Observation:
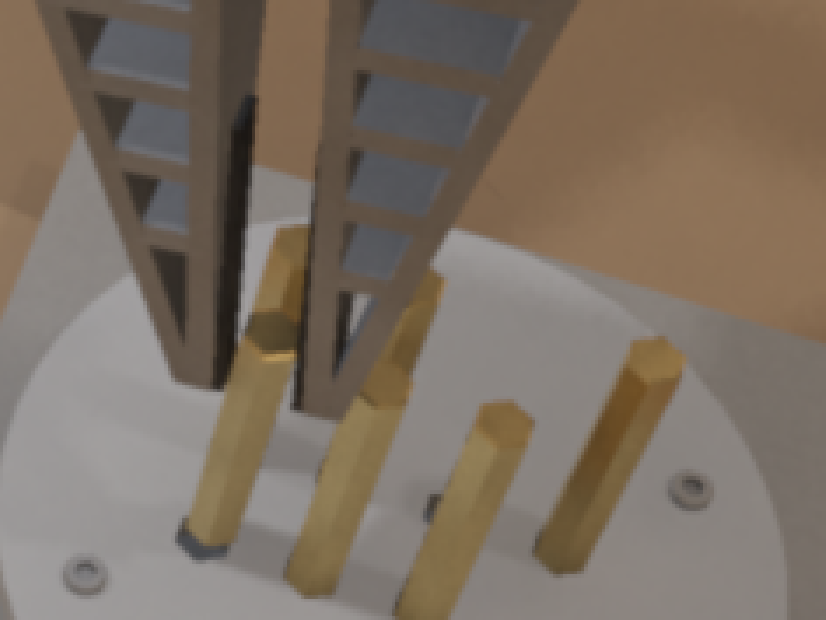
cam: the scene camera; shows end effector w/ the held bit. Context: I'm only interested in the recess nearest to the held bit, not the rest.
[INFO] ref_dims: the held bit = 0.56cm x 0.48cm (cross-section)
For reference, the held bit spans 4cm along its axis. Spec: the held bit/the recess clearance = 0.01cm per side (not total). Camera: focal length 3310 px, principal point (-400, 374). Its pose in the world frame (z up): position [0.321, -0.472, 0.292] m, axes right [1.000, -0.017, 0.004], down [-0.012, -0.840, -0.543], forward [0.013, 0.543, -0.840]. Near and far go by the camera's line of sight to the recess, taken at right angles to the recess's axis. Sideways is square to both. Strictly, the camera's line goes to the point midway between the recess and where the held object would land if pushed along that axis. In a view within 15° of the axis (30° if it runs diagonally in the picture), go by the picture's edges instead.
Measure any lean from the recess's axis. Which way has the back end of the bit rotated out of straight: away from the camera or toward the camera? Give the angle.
Toward the camera, 7°
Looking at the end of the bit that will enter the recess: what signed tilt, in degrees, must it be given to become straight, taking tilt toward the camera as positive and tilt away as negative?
7°
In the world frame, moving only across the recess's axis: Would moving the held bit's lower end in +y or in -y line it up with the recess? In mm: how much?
0.0 mm
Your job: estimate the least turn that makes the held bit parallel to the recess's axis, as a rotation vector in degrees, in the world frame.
[-7, 3, 0]
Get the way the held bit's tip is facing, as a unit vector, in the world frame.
[0.05, 0.12, -0.99]
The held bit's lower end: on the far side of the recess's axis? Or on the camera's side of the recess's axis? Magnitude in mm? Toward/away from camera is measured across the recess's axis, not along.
far side, 0.3 mm
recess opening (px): (204, 537)
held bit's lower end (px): (214, 523)
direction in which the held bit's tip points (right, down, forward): [0.04, 0.44, 0.90]
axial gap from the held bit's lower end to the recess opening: 2.6 mm
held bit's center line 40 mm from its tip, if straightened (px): (289, 285)
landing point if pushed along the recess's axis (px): (210, 537)
